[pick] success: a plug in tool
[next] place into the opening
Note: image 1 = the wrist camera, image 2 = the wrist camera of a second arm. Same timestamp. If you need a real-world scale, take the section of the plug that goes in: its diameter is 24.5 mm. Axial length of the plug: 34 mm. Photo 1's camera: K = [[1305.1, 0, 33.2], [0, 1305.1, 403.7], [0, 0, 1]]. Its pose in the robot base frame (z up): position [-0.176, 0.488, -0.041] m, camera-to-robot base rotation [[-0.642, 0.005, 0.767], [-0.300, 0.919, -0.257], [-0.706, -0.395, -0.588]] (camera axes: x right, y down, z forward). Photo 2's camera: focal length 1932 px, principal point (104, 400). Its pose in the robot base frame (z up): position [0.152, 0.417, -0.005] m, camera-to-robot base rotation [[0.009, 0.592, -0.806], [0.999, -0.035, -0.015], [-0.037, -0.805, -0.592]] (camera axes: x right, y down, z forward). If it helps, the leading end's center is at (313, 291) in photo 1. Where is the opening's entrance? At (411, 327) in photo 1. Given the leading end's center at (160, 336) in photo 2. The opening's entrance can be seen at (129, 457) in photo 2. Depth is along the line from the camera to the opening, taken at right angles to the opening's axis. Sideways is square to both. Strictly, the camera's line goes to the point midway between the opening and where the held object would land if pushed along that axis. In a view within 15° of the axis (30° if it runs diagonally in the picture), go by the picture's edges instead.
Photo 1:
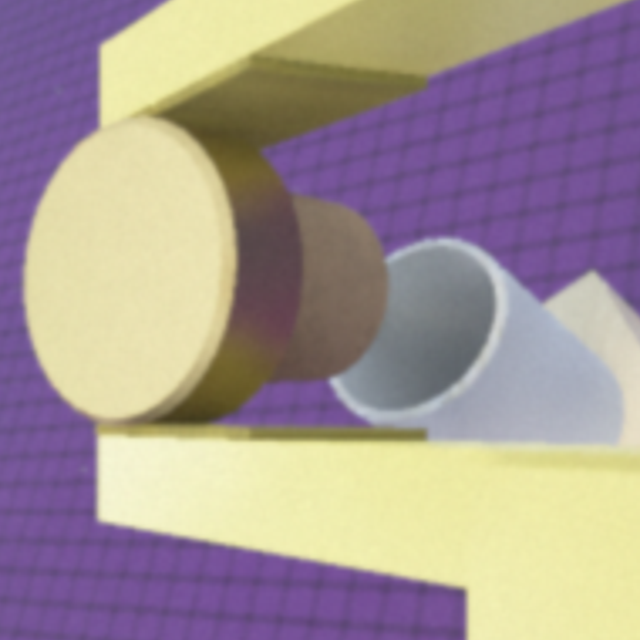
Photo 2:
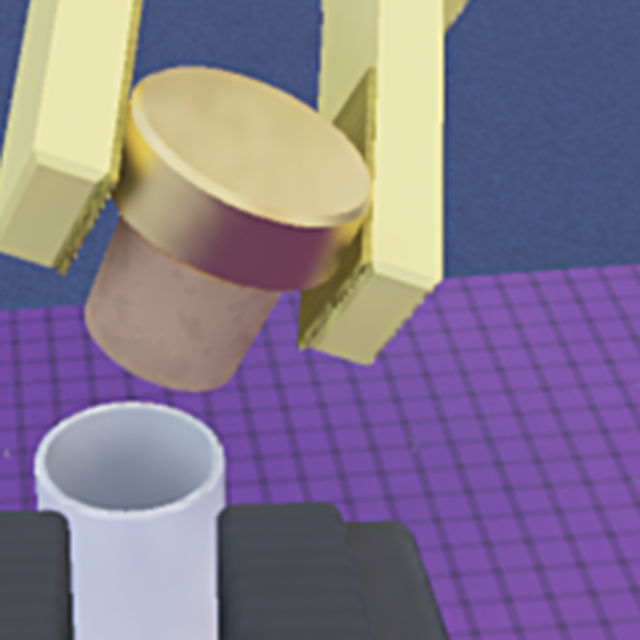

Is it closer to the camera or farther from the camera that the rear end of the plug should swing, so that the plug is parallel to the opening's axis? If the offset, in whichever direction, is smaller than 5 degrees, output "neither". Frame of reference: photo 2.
neither

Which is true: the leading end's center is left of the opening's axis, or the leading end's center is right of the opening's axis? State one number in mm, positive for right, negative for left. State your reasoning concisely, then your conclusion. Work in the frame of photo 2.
Leading end at (160, 336), opening at (129, 457)
Gap along the axis ≈ 21.1 mm
Pushed straight in, it lands at (163, 455)
Its miss has a component of 34.4 px right
Scale that way ≈ 6.82 px/mm
Offset = 34.4 / 6.82 = 5.0 mm
Answer: 5.0

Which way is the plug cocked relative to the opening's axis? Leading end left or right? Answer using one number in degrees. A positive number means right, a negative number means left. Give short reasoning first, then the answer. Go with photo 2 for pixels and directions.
Leading end at (160, 336)
30 mm back along its center line: (245, 162)
If it were straight, that would be at (156, 146)
The difference has a component of 88.2 px right
At about 7.64 px/mm, that's 88.2 / 7.64 = 11.5 mm
Its rear end leans asin(11.5 / 30) = 23° that way, so its leading end points left
Answer: -23
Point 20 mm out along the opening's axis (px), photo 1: (327, 260)
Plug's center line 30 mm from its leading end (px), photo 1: (139, 274)
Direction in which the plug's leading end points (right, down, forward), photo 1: [0.79, 0.01, 0.62]
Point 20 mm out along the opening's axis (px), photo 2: (125, 344)
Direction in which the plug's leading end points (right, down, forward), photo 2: [-0.35, 0.74, 0.58]
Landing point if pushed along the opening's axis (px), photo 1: (403, 360)

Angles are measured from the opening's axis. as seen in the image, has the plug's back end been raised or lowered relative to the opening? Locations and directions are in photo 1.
it's been lowered.
